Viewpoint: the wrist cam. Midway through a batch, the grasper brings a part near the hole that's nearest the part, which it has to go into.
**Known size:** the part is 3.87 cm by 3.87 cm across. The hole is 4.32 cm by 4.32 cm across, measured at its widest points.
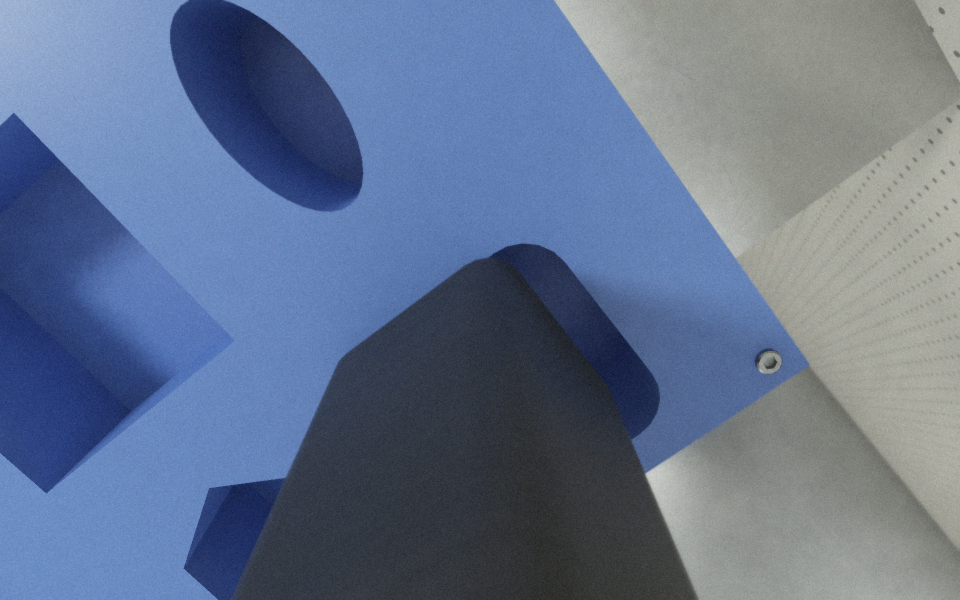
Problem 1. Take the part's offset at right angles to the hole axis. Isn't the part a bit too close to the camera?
Yes
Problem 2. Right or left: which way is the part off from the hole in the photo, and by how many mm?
Left, 6.4 mm
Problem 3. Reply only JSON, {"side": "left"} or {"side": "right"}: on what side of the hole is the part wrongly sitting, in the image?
{"side": "left"}
